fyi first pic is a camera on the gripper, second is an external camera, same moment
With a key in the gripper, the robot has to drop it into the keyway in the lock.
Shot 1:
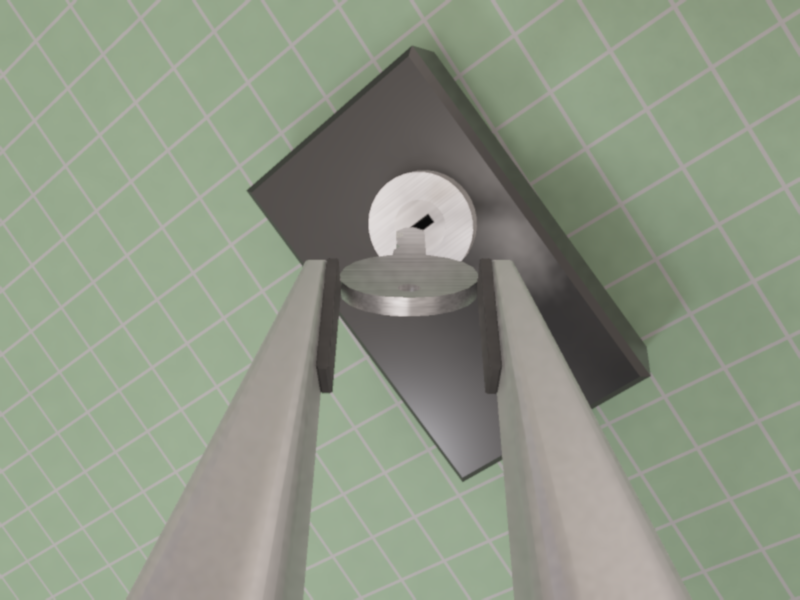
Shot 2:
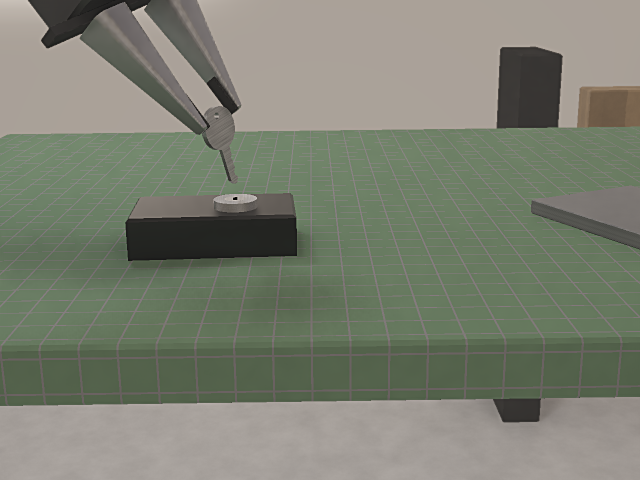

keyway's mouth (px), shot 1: [419, 226]
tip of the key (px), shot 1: [409, 232]
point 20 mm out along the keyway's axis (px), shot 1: [397, 240]
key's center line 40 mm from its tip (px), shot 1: [408, 290]
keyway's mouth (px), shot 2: [235, 198]
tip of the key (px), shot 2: [234, 182]
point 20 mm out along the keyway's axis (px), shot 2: [234, 166]
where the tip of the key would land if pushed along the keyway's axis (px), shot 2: [235, 198]
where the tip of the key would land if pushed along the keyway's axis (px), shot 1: [419, 226]

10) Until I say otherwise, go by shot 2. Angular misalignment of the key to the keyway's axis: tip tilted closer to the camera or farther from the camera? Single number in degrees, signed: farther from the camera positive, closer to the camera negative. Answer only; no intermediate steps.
8

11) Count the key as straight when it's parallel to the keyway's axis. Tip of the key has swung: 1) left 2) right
2

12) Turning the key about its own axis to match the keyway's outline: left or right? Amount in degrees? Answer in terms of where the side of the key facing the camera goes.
right, 39 deg

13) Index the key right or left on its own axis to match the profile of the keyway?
right

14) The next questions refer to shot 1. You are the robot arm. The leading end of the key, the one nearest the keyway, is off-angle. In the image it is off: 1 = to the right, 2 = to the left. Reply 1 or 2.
2

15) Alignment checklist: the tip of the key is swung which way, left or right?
left

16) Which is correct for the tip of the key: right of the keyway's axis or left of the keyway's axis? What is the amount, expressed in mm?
left, 0.1 mm
